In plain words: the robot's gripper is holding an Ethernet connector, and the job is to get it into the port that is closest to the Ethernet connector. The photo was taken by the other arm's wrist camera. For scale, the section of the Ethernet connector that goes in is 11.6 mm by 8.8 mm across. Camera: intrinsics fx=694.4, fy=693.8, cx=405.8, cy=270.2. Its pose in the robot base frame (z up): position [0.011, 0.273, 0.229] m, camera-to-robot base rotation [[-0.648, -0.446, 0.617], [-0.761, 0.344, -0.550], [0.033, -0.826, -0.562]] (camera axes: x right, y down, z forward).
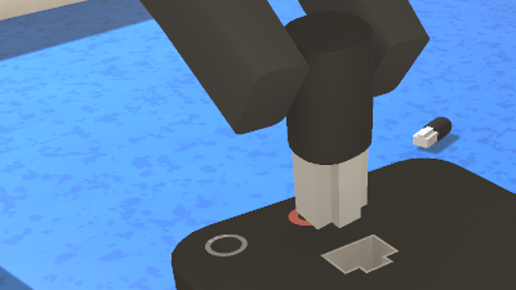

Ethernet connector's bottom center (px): [331, 208]
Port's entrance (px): [359, 253]
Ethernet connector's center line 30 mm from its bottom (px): [328, 62]
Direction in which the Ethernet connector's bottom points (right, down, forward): [-0.06, 0.70, 0.71]
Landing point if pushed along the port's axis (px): [333, 250]
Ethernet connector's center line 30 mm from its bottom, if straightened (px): [326, 48]
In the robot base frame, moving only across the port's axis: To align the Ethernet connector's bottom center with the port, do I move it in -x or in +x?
-x
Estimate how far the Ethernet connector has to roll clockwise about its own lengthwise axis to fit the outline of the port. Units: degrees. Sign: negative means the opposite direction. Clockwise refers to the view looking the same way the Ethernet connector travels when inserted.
2
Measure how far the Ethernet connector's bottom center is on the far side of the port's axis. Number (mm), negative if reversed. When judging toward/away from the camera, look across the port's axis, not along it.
1.4
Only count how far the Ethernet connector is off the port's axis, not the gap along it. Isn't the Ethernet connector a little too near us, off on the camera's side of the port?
No
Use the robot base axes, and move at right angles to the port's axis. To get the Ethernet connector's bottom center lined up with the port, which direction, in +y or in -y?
-y
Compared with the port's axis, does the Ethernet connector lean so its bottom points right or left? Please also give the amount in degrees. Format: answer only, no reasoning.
Left, 1°
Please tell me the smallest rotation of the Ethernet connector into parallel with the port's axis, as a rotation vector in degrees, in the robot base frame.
[6, 10, 0]
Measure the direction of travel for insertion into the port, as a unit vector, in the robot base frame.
[0.00, 0.00, -1.00]
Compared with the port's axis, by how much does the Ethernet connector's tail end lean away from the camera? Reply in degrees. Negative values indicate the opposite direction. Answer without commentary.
-11
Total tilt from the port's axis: 11°
